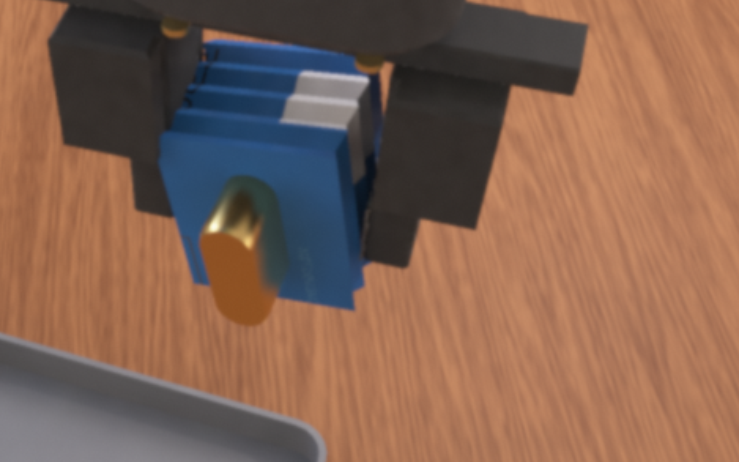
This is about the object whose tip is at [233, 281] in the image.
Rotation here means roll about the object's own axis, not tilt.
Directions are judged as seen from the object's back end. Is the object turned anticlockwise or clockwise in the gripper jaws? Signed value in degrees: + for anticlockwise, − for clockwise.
-10

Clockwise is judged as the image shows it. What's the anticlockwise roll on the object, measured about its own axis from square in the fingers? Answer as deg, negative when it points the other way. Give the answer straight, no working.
10

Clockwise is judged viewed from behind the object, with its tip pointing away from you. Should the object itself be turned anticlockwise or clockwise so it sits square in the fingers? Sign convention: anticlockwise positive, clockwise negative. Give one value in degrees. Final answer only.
10

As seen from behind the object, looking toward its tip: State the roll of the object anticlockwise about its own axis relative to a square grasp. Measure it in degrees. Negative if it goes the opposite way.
-10
